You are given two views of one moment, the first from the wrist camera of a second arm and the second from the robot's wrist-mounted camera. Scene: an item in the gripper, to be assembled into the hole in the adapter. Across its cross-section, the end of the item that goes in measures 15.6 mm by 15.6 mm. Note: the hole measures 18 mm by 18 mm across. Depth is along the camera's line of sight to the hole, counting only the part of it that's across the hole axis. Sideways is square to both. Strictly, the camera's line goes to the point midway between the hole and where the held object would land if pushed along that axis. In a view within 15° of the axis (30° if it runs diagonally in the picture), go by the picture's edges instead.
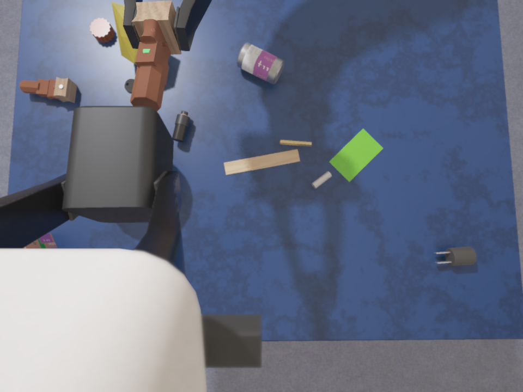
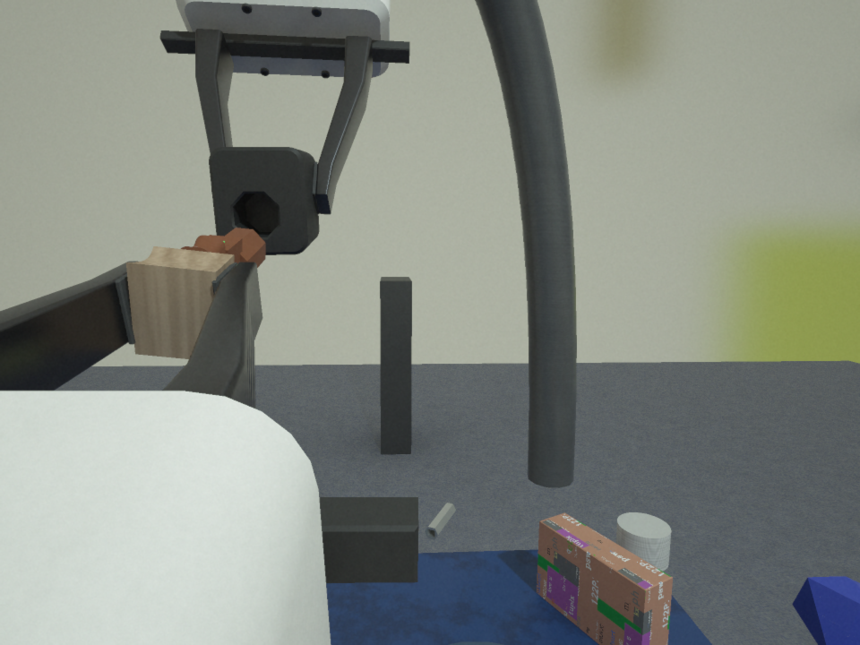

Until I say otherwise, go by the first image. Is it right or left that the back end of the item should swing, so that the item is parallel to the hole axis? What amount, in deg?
Left, 5.8°
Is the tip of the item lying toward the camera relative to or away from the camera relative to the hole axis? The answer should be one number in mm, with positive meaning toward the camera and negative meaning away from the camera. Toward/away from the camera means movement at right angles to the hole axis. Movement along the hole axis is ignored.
-10
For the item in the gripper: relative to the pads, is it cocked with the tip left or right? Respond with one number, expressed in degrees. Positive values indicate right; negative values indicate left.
0.0
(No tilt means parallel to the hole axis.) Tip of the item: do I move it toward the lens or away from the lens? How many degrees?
Away from the lens, 6.2°
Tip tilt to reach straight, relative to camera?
6.2° away from the camera.
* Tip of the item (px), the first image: x=145, y=105
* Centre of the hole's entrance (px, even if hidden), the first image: x=136, y=130
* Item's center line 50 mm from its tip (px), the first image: x=158, y=38
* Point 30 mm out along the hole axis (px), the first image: x=139, y=79
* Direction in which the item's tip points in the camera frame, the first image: [-0.03, 0.93, -0.36]
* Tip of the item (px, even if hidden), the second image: x=245, y=248
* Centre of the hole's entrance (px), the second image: x=255, y=215
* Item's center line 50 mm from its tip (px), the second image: x=196, y=293
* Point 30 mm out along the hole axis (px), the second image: x=237, y=222
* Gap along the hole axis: 20 mm
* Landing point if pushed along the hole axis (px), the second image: x=256, y=241
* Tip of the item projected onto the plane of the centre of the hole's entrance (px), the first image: x=143, y=138
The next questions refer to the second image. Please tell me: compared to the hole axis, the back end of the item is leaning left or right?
Left
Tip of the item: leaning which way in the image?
Right
